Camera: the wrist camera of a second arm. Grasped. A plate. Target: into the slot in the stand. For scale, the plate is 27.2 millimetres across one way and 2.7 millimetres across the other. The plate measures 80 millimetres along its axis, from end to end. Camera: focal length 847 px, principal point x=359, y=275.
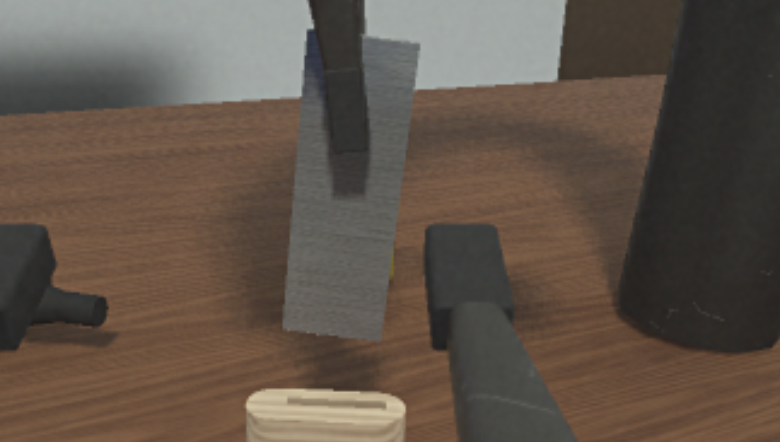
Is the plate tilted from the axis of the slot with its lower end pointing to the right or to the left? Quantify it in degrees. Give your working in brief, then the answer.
Lower end at x=331, y=334
50 mm back along its center line: x=350, y=157
If it were straight, that would be at x=334, y=156
The difference has a component of 16.3 px to the right
At about 3.95 px/mm, that's 16.3 / 3.95 = 4.1 mm
Its tail end leans asin(4.1 / 50) = 5° that way, so its lower end points to the left
=> 5° left

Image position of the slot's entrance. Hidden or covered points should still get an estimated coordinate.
x=336, y=403

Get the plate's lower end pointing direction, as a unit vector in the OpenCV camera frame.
[-0.11, 0.92, 0.38]

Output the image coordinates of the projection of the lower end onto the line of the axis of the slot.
x=338, y=334

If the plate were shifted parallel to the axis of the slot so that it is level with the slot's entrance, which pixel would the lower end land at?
x=330, y=403
